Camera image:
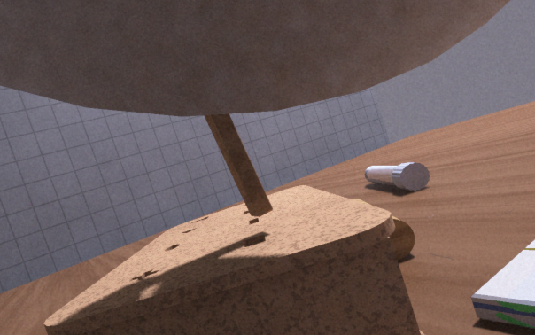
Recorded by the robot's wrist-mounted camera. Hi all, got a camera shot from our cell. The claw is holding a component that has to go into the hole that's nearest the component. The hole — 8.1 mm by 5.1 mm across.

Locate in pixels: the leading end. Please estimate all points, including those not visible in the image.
x=262, y=213
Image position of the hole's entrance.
x=254, y=240
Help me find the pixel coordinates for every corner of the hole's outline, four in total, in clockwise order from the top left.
x=244, y=240, x=264, y=234, x=265, y=241, x=244, y=247
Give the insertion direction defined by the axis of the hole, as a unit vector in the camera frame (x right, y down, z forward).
[0.32, 0.94, 0.05]
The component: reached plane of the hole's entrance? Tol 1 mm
No
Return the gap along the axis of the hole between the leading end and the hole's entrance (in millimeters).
4.8 mm
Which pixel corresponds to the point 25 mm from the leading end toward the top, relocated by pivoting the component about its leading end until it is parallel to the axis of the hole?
x=230, y=118
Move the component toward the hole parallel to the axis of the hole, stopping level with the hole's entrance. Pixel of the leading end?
x=268, y=231
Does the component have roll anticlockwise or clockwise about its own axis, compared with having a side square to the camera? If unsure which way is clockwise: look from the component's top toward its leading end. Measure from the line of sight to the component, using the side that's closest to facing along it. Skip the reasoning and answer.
Anticlockwise
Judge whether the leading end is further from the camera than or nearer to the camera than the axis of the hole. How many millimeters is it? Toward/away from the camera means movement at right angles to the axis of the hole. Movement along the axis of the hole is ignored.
Further, 5.7 mm
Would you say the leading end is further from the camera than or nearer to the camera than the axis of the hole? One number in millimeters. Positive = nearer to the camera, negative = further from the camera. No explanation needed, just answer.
-5.7
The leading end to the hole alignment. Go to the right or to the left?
Left
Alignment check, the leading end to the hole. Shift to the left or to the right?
Left
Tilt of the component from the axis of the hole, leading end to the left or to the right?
Right
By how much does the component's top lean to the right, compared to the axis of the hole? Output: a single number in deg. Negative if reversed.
-6
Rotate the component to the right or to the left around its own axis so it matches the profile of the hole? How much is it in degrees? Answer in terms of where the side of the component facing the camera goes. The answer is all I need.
Left, 16°
